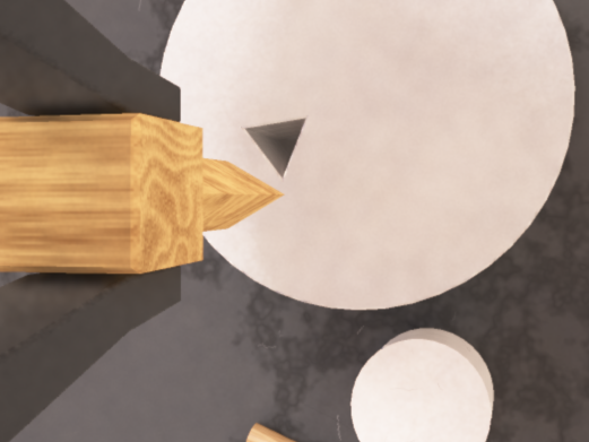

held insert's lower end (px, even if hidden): (247, 194)
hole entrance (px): (277, 141)
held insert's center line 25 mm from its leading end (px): (216, 194)
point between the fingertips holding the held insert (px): (133, 194)
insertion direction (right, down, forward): [0.23, 0.06, 0.97]
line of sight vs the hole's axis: 17 degrees
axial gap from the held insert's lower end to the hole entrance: 20.1 mm
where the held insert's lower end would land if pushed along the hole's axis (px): (269, 197)
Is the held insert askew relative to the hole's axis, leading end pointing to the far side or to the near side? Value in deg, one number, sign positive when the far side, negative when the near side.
2
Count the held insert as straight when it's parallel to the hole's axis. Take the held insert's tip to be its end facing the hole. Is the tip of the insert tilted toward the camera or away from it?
away
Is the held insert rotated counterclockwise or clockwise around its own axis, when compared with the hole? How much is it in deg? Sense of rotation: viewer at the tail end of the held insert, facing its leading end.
38 degrees clockwise
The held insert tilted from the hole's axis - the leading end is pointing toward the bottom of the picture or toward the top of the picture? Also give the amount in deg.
1 degree up
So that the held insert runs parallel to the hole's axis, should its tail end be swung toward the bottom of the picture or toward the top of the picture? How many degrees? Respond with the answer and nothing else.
1 degree up
